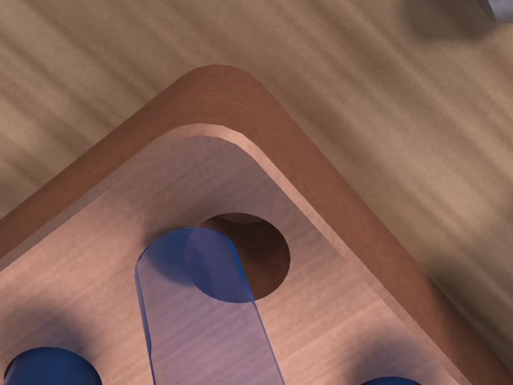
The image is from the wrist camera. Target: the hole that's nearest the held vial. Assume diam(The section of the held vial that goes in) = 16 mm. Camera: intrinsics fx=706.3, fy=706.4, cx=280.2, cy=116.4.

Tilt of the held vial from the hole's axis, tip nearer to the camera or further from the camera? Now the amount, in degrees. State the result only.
nearer, 6.1°
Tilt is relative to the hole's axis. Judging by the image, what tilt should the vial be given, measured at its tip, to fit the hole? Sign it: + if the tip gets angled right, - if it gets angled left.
18.4°
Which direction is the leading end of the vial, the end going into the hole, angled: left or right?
left
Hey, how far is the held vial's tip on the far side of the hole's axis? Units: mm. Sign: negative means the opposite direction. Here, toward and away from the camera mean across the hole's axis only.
-0.2
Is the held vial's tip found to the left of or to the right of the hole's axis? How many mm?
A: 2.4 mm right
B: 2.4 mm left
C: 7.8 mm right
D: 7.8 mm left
D
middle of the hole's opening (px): (236, 259)
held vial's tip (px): (185, 263)
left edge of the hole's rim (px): (183, 251)
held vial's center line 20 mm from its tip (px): (213, 365)
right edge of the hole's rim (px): (289, 266)
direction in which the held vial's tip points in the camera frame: [-0.29, -0.50, 0.81]
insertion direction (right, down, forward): [0.00, -0.39, 0.92]
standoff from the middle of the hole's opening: 3.4 mm
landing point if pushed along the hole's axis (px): (188, 251)
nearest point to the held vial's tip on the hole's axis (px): (235, 271)
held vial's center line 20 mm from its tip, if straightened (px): (166, 353)
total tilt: 19.3°
